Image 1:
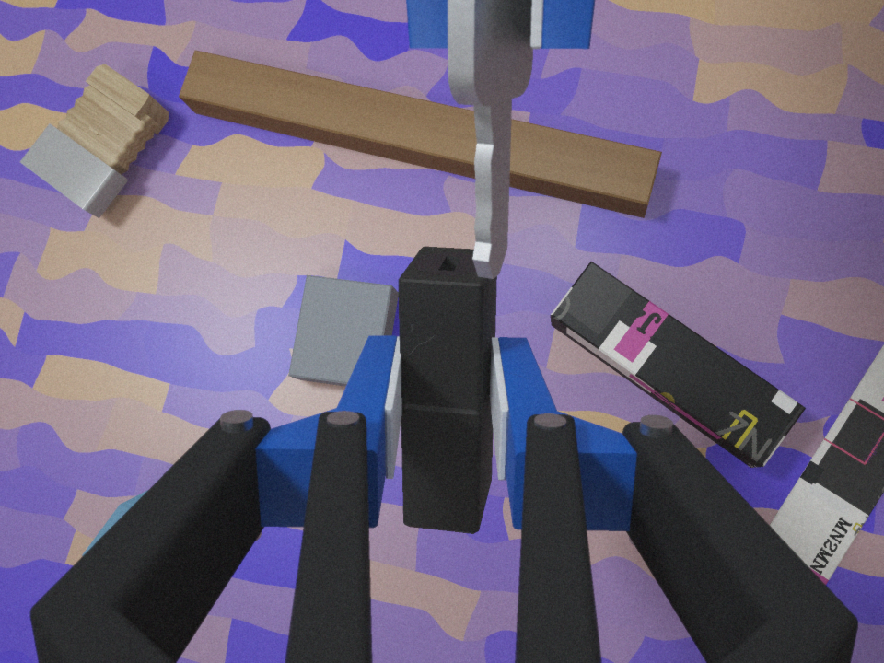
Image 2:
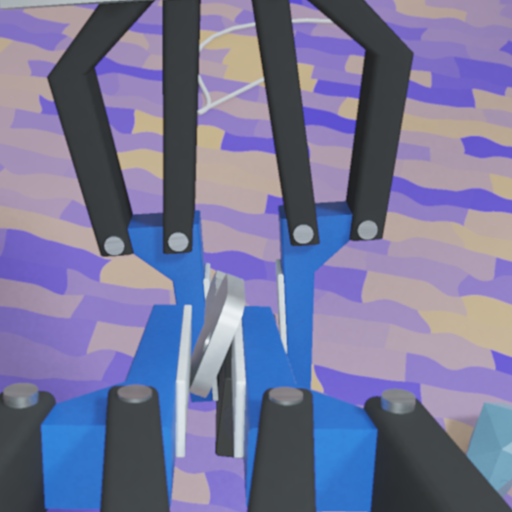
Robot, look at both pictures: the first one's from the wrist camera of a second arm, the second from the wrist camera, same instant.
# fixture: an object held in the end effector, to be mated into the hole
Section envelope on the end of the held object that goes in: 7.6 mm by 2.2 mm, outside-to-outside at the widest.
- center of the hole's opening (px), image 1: (450, 263)
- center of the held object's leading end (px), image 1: (488, 275)
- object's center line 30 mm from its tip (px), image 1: (493, 43)
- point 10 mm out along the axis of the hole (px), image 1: (450, 210)
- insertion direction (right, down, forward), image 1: [0.00, 0.92, 0.38]
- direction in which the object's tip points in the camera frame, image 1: [0.00, 0.92, 0.38]
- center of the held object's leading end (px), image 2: (217, 280)
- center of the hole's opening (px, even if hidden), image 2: (250, 421)
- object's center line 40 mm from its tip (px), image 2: (215, 348)
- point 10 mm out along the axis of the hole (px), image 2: (252, 440)
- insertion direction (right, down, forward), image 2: [-0.01, -0.29, 0.96]
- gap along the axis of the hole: 11 mm
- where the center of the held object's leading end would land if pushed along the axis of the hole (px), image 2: (217, 266)
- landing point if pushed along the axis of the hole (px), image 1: (487, 348)

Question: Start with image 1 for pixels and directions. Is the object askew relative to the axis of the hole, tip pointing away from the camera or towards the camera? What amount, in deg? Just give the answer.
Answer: 0°

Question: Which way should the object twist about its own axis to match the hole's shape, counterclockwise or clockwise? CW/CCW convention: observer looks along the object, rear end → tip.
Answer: counterclockwise

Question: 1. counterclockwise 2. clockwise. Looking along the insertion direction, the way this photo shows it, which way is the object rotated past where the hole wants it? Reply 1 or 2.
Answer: 2

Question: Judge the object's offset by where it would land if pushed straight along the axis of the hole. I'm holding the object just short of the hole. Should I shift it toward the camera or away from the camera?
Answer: I should shift it away from the camera.

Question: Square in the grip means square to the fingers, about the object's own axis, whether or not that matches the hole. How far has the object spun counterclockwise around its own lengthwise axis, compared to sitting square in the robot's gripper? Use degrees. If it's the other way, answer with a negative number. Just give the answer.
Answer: -20

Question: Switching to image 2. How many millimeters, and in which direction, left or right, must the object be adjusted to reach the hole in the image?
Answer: 7 mm, right

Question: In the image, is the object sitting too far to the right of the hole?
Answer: No
